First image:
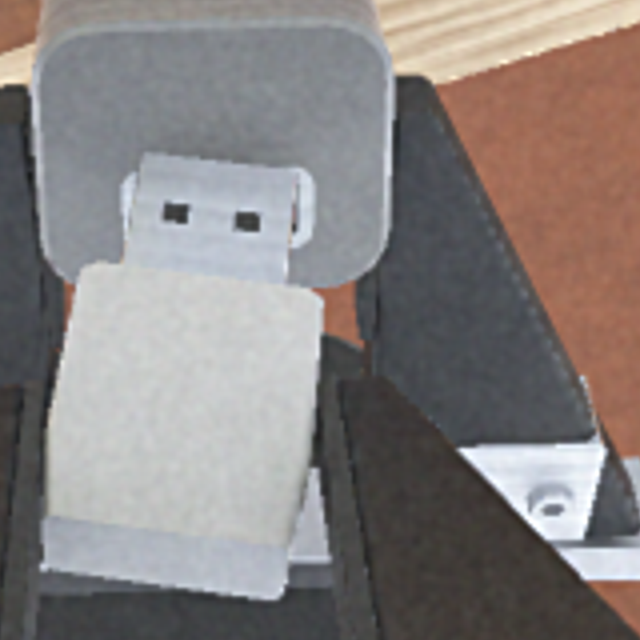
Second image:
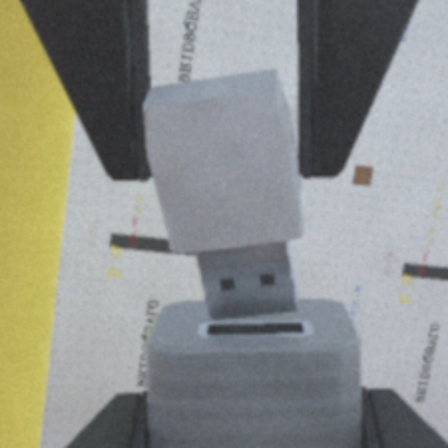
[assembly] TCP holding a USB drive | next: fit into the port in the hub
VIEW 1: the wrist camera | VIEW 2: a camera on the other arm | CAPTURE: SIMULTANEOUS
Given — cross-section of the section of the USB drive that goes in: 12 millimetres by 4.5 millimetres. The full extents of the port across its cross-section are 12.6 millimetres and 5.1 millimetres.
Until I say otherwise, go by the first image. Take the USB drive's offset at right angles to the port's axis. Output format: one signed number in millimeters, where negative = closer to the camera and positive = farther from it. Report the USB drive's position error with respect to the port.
-3.9
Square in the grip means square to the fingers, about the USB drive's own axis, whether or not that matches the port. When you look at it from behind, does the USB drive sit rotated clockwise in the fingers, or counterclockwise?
clockwise
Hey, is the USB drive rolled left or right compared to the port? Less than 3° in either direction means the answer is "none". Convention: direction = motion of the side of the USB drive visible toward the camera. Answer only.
right
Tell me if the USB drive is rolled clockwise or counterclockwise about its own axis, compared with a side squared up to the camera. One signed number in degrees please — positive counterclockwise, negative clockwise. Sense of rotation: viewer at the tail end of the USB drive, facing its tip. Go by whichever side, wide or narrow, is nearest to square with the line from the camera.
2
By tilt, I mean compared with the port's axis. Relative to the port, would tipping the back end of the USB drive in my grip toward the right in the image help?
Yes
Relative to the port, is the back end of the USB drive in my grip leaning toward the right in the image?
No
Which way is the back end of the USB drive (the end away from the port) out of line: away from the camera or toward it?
Away from the camera
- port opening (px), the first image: (218,209)
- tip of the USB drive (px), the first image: (218,177)
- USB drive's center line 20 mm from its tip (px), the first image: (186,401)
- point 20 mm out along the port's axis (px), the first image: (228,362)
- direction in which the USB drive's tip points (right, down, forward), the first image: [0.13, -0.70, 0.70]
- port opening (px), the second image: (255,329)
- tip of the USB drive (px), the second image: (255,307)
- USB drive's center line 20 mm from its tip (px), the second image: (228,176)
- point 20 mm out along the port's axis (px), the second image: (252,177)
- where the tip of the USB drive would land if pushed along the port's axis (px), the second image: (255,320)
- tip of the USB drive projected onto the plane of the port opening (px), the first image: (217,165)
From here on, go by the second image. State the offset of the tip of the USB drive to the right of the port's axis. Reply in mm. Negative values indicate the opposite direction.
0.0
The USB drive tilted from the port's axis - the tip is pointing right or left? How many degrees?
9° right
